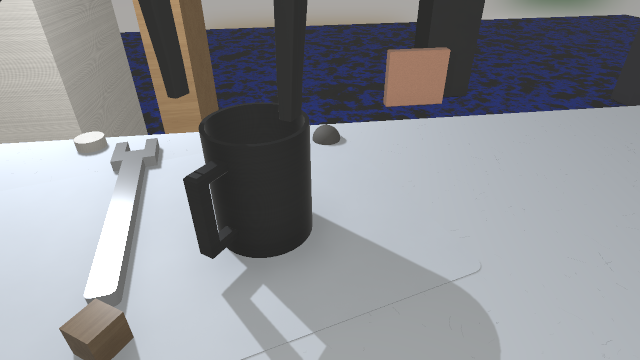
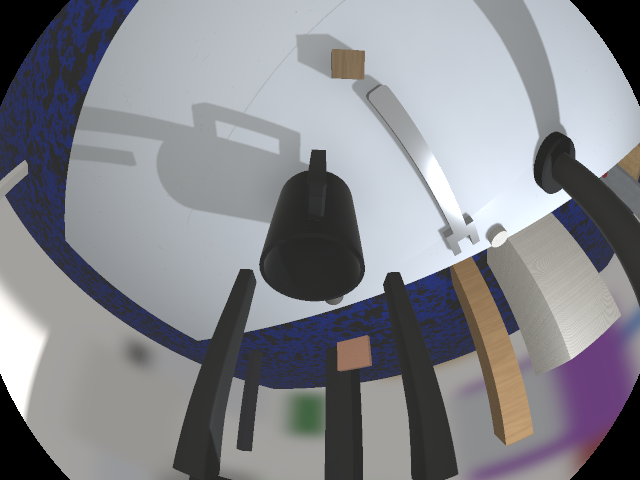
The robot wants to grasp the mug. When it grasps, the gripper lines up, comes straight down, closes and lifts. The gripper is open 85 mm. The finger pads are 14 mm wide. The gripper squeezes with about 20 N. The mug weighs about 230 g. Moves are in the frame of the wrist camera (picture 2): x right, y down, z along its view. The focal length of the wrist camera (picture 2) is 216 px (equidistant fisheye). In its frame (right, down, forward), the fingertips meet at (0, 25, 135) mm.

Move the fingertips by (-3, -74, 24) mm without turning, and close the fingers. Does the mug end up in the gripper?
Yes.

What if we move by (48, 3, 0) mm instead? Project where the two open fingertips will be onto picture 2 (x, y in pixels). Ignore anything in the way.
(328, 281) and (446, 279)

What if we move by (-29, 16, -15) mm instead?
(207, 301) and (343, 310)
